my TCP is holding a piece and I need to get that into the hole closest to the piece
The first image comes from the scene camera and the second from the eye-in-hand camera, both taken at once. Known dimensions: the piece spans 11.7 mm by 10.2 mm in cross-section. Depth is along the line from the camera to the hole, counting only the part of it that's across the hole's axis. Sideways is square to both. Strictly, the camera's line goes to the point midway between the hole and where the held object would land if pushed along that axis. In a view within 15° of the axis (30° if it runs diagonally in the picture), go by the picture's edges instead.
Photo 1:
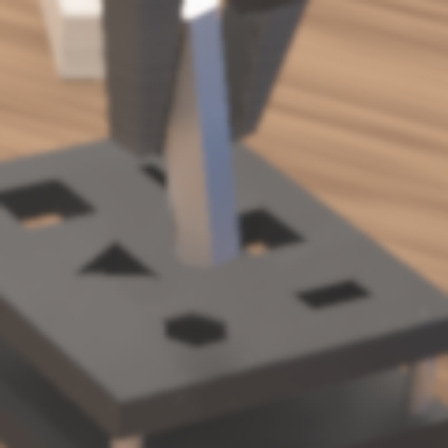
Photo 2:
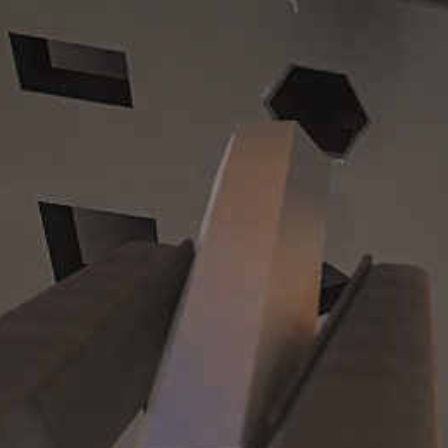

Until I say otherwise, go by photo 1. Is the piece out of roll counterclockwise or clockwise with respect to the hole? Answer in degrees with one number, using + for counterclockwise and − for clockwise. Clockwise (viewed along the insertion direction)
8
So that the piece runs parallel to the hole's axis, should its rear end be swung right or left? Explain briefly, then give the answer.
Tip at [206, 250]
30 mm back along its center line: [192, 94]
If it were straight, that would be at [219, 88]
The difference has a component of 26.7 px left
At about 6.1 px/mm, that's 26.7 / 6.1 = 4.4 mm
Its rear end leans asin(4.4 / 30) = 8° that way, so its tip points right
=> right
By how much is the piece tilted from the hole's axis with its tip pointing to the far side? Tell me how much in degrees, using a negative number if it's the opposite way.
5
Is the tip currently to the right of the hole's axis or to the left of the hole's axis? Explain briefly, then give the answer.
Tip at [206, 250], hole at [194, 329]
Gap along the axis ≈ 15.0 mm
Pushed straight in, it lands at [200, 327]
Its miss has a component of 5.8 px right
Scale that way ≈ 5.84 px/mm
Offset = 5.8 / 5.84 = 1.0 mm
=> right
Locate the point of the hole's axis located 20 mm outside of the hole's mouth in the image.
[203, 224]
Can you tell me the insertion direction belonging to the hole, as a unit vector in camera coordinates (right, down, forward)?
[-0.03, 0.83, 0.55]
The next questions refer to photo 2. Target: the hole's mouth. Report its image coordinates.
[318, 113]
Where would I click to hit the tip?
[275, 165]
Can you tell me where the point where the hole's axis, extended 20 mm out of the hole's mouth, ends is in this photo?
[274, 189]
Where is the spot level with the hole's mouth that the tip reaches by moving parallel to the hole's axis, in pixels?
[308, 110]
